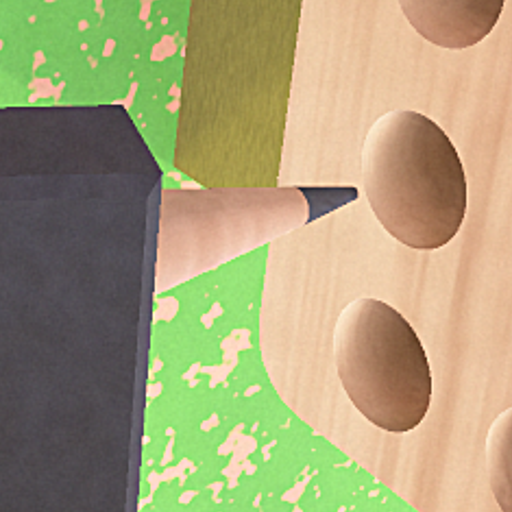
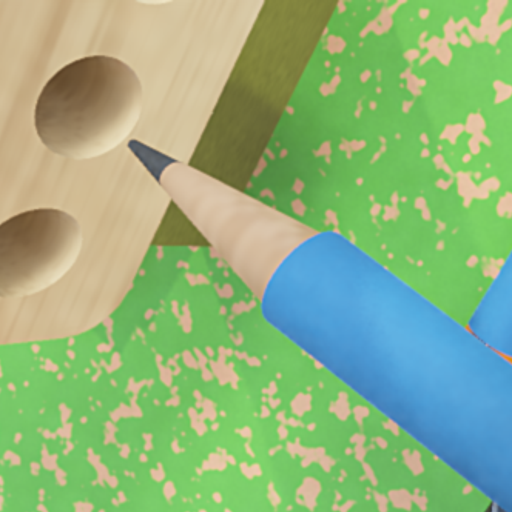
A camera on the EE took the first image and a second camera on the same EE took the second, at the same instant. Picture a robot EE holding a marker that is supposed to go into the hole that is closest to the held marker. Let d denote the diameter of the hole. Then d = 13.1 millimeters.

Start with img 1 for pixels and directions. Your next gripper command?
It's lined up and straight, so guide it straight in.
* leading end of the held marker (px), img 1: (353, 193)
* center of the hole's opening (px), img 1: (412, 179)
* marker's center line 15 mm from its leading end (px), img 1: (217, 224)
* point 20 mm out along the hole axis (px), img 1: (234, 220)
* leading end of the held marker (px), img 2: (132, 143)
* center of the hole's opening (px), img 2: (91, 109)
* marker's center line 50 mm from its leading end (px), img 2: (474, 409)
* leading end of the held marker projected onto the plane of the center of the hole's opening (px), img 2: (88, 110)
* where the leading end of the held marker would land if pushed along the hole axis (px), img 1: (414, 179)
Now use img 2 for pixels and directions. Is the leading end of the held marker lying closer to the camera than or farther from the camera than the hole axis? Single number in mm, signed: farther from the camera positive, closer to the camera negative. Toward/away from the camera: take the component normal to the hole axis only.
0
